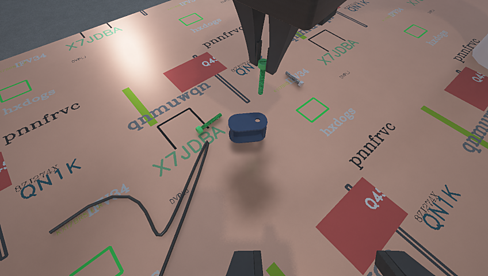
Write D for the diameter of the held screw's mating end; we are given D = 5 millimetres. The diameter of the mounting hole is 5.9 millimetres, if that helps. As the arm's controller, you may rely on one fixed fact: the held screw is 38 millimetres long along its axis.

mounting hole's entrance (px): x=257, y=120
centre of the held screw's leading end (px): x=260, y=93
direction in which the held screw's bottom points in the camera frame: [-0.02, 0.56, 0.83]
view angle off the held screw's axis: 45°
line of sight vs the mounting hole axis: 39°
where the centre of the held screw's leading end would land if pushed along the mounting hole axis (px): x=257, y=120
